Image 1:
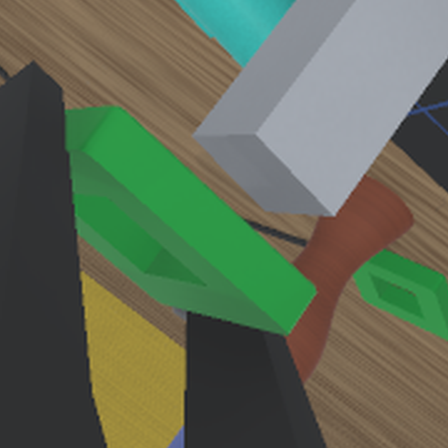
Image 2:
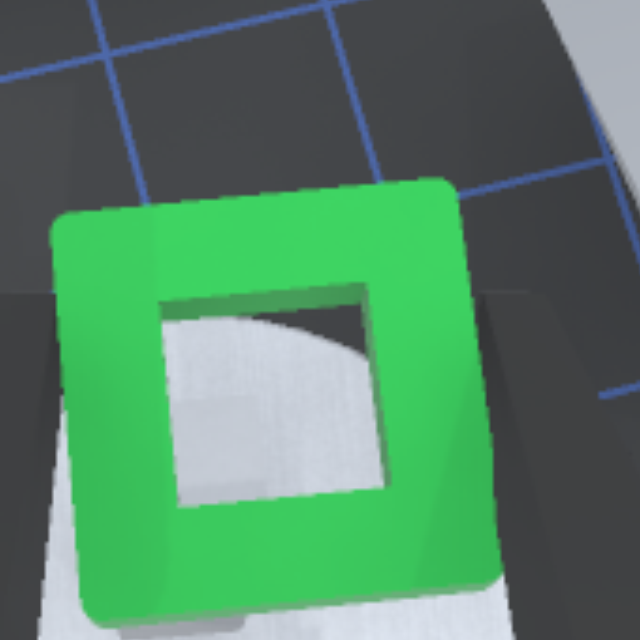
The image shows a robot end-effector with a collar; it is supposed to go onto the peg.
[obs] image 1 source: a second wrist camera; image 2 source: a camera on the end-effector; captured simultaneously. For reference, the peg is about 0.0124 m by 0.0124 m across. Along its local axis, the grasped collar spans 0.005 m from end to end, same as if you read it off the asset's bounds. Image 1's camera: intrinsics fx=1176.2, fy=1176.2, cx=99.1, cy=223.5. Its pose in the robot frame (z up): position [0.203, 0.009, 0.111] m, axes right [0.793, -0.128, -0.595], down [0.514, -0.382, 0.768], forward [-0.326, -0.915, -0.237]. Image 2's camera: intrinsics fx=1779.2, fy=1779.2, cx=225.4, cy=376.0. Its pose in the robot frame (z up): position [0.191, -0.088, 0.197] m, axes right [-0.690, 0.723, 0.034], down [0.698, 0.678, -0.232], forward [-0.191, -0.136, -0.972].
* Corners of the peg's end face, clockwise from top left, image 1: (191, 136), (255, 134), (334, 216), (265, 211)

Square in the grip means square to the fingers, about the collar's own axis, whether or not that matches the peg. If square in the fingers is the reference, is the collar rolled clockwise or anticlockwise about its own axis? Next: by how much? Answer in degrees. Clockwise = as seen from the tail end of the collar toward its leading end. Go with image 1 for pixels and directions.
Anticlockwise, 6 degrees

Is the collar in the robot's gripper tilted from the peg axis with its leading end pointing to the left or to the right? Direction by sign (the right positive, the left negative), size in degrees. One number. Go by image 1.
-1
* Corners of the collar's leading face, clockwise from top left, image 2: (56, 239), (445, 202), (498, 590), (88, 631)
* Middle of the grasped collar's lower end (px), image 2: (272, 410)
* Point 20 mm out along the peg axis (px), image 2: (184, 427)
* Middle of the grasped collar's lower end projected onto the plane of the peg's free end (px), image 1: (204, 133)
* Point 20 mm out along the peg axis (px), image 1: (147, 328)
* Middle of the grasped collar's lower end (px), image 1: (156, 196)
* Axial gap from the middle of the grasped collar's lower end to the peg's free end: 8.5 mm
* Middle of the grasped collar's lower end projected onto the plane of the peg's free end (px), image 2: (265, 435)
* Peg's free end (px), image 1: (260, 175)

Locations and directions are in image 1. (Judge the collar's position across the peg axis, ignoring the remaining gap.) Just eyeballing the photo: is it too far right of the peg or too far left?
It's too far left.

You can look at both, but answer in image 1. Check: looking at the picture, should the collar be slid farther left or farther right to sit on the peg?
Farther right
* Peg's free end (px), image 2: (180, 482)
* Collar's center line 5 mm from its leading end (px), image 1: (128, 235)
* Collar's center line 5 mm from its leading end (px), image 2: (274, 393)
